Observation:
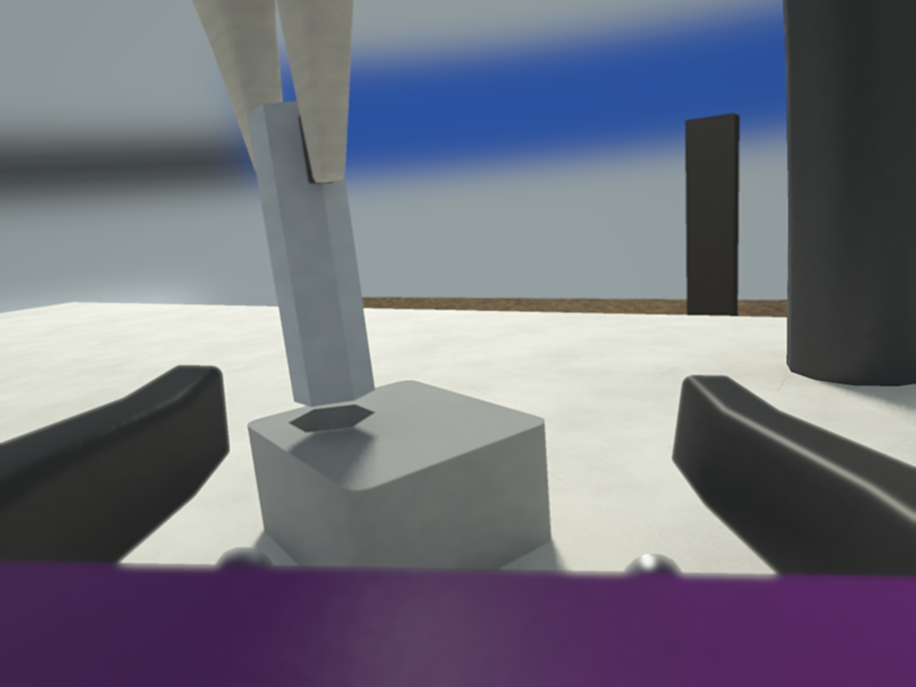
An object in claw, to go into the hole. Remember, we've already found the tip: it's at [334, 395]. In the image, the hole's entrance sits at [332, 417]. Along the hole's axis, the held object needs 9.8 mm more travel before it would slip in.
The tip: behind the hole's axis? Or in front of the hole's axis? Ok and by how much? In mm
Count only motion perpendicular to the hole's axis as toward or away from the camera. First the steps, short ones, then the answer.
Tip at [334, 395], hole at [332, 417]
Gap along the axis ≈ 9.8 mm
Pushed straight in, it lands at [339, 430]
Its miss has a component of 13.9 px toward the viewer
Scale that way ≈ 1.1 px/mm
Offset = 13.9 / 1.1 = 12.6 mm
Final answer: in front, 12.6 mm
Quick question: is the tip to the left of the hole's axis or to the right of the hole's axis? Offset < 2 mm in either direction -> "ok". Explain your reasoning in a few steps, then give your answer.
Tip at [334, 395], hole at [332, 417]
Gap along the axis ≈ 9.8 mm
Pushed straight in, it lands at [339, 430]
Its miss has a component of 5.5 px to the right
Scale that way ≈ 3.67 px/mm
Offset = 5.5 / 3.67 = 1.5 mm
Final answer: ok
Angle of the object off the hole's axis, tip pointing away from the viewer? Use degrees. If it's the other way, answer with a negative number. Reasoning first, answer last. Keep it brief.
If it were straight, the object would be seen about 75° from end-on
It's seen about 78° from end-on
Its tail end leans 78 - 75 = 3° away from the viewer, so its tip points toward the viewer
Final answer: -3
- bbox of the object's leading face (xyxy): [295, 386, 372, 406]
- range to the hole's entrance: 18.3 cm
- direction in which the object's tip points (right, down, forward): [0.12, 0.98, 0.15]
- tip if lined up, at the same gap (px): [327, 385]
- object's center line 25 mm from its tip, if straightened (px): [322, 302]
